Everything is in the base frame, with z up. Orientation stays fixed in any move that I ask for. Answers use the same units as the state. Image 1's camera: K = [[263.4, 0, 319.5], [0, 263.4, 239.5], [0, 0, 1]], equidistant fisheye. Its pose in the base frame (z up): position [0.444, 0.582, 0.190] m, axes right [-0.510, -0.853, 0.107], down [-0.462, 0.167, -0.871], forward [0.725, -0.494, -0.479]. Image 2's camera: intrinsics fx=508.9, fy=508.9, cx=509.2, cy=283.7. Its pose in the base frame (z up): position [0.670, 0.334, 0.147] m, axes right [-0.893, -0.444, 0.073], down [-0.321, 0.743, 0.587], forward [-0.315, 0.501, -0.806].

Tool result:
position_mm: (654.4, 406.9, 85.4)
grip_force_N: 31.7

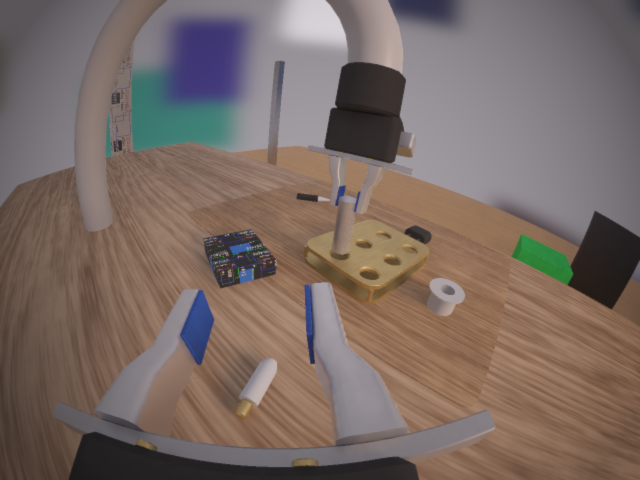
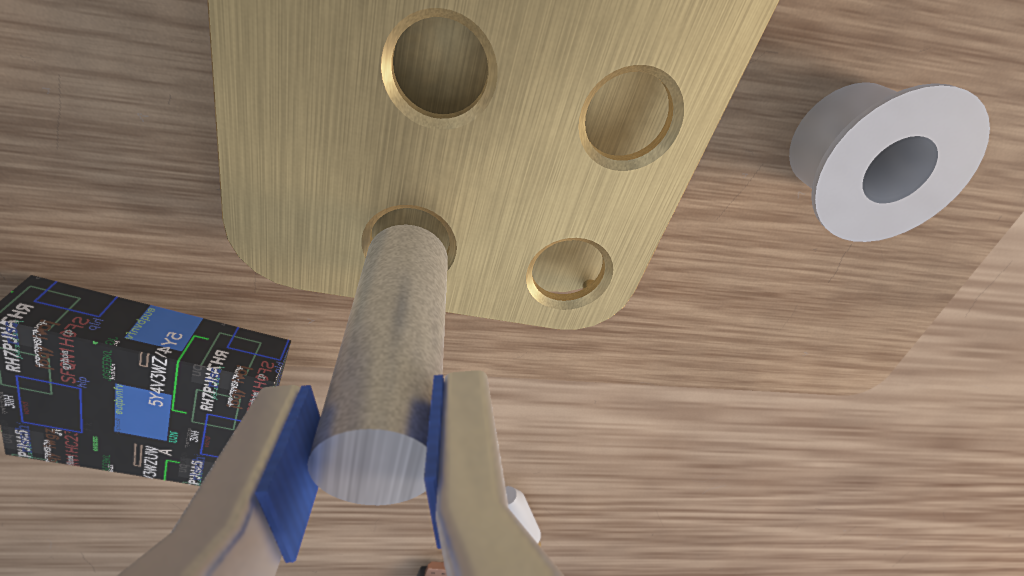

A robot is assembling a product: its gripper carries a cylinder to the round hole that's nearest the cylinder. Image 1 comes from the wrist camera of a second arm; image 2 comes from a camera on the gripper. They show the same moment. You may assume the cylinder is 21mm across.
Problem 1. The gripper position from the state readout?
(654.4, 406.9, 85.4)
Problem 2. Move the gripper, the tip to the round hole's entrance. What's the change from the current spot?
(0.0, 0.1, -6.3)
